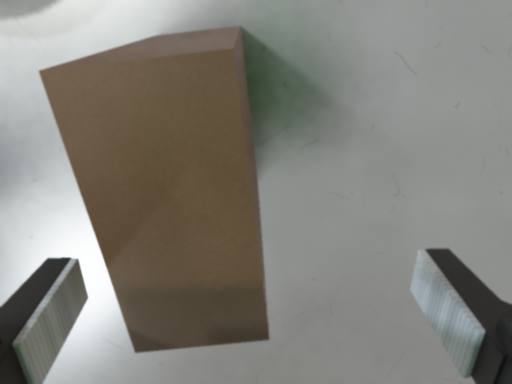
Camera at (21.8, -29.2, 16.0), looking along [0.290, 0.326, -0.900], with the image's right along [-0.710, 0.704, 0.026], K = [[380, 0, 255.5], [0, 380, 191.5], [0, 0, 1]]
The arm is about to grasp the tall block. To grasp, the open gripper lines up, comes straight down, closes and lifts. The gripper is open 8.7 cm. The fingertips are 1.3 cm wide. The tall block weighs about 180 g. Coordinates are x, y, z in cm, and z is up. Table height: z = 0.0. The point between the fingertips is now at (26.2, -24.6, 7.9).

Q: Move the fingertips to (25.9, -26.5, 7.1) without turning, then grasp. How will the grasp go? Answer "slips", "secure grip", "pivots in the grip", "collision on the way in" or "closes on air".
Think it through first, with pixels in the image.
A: Open fingertips: (39, 212) and (370, 206)
Their height above the table: 7.1 cm
Way in: clear.
The fingers overlap it by 2.1 cm from their tips.
Width at the pads: 3.4 cm
Once gripped, the pads press on it head-on.
Weight: about 180 g
Center of mass: (199, 152), 0.7 cm horizontally from the middle of where it's gripped
The pads can hold that.
Answer: secure grip
